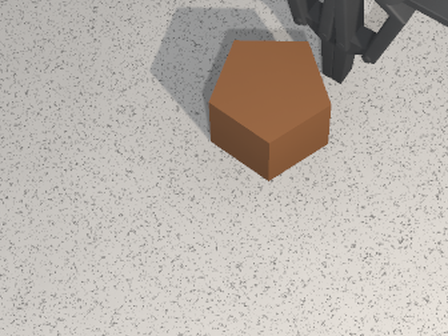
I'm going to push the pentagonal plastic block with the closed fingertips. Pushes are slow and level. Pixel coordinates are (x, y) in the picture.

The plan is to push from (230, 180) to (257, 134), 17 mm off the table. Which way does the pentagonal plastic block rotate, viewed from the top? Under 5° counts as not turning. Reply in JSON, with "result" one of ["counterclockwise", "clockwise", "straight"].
{"result": "straight"}
